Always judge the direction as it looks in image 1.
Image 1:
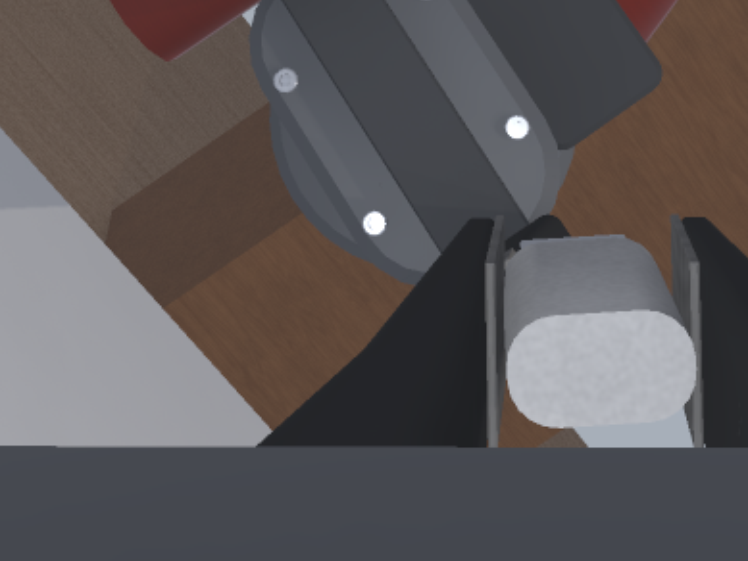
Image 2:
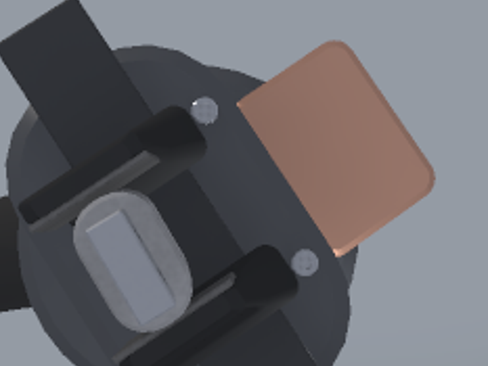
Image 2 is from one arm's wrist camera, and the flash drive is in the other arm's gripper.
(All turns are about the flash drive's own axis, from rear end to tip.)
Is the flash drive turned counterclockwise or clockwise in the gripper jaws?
Counterclockwise
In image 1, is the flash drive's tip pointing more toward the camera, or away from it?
Away
